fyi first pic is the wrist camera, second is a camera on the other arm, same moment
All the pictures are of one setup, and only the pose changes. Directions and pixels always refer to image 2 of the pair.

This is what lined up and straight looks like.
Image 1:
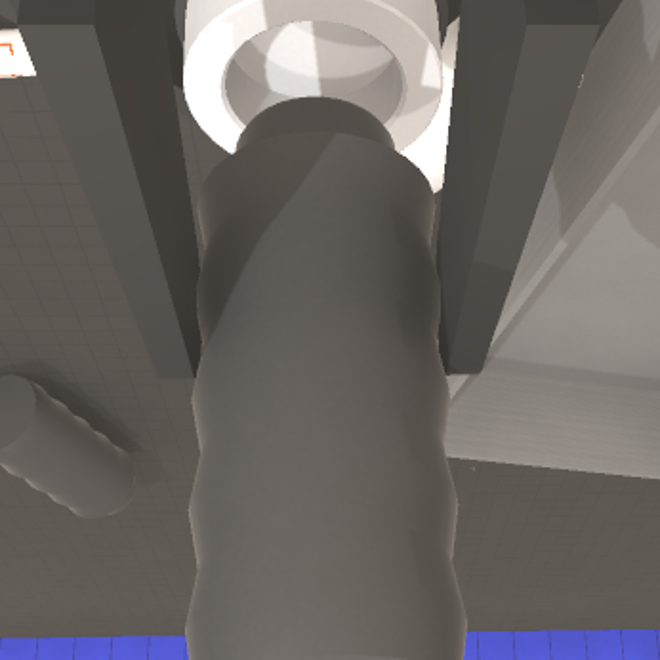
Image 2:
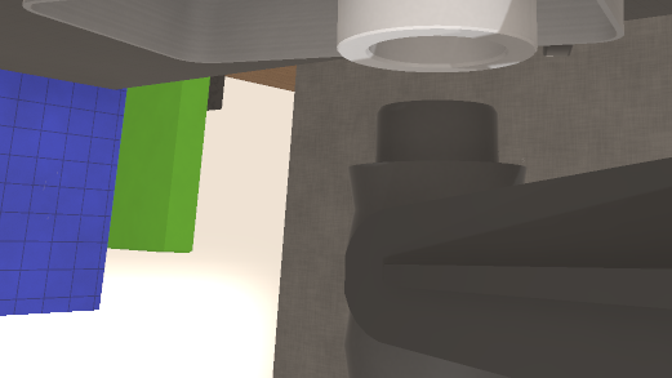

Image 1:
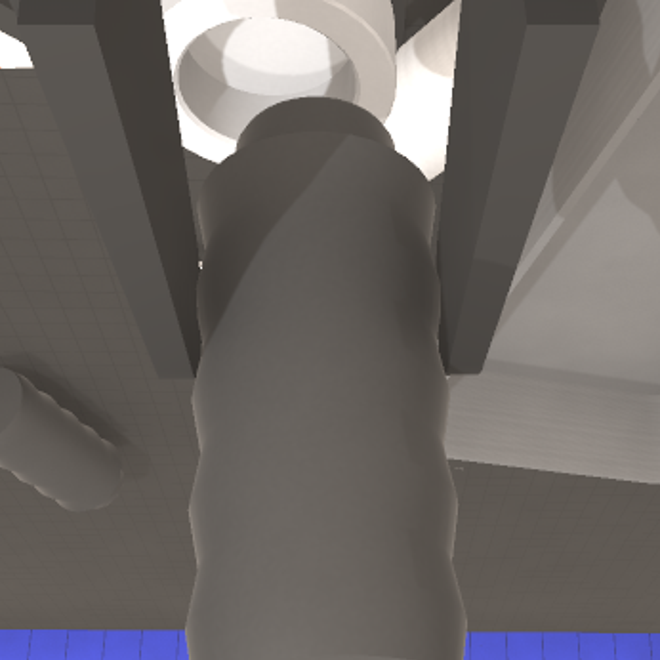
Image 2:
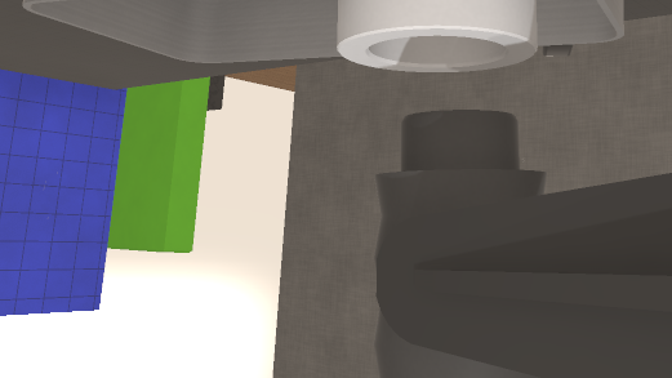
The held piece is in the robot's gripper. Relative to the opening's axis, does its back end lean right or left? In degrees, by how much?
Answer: Right, 1°

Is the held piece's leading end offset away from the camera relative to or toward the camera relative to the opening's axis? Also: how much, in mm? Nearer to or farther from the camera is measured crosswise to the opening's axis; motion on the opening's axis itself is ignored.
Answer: Away, 5.3 mm

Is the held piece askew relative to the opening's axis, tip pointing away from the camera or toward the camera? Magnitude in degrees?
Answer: Toward, 1°

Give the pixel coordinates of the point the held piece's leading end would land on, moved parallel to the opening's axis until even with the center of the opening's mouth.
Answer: (458, 59)

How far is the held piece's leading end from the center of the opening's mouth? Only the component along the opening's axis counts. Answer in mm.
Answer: 10.7 mm
